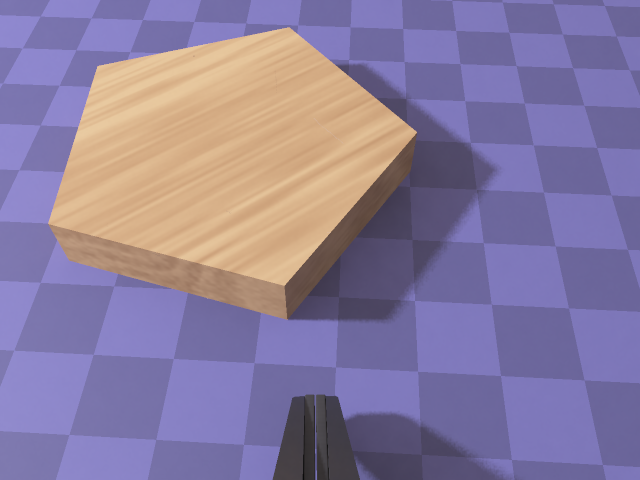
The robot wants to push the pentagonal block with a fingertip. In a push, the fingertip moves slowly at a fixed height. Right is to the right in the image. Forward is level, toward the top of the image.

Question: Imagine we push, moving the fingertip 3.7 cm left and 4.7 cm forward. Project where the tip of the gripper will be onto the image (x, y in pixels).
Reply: (147, 196)

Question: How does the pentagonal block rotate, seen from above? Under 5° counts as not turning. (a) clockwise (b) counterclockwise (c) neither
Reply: a

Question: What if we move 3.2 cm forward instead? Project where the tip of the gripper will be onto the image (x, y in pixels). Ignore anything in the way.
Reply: (316, 254)

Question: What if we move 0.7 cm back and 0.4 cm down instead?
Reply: (315, 452)

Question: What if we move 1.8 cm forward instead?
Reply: (315, 312)
